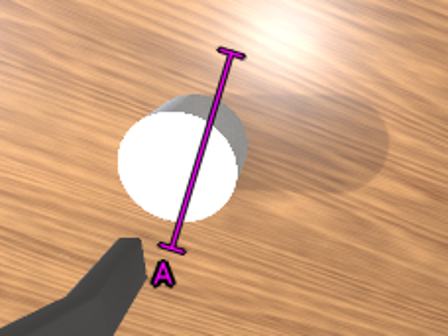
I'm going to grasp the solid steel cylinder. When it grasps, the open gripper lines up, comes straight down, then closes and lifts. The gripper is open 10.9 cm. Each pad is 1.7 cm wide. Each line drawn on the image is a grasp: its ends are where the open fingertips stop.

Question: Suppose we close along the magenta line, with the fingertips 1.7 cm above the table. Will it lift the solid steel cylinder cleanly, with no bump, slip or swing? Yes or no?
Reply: Yes
